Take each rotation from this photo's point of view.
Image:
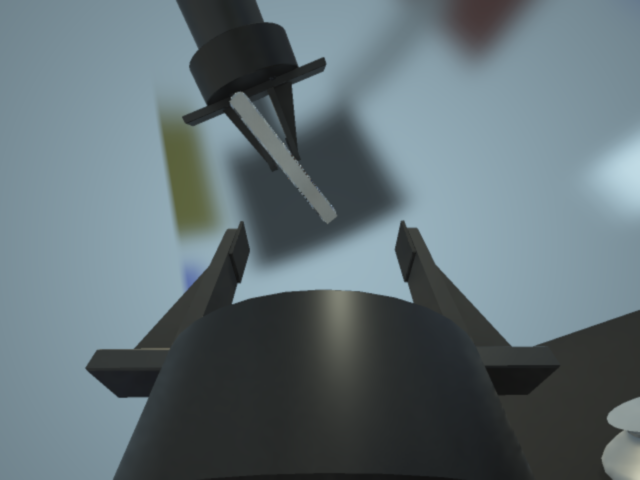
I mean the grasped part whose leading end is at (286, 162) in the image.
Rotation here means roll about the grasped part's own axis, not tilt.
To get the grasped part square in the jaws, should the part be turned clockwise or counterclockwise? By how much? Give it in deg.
16.1 degrees clockwise
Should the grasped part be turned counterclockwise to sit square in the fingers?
No
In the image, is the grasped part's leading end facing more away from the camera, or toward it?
Toward
